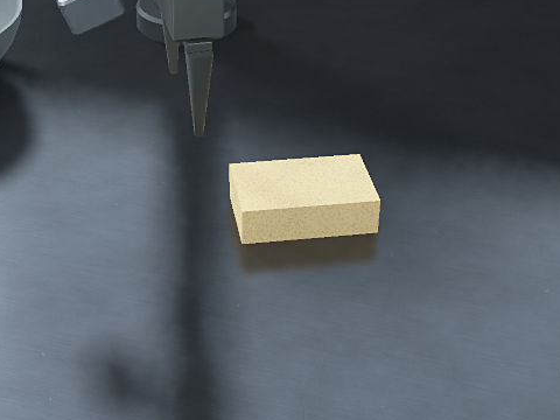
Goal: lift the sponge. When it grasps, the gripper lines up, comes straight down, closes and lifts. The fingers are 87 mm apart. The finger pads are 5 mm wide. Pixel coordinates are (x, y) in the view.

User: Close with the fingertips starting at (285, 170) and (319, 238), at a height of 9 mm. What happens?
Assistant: It's held firmly, and lifts cleanly.
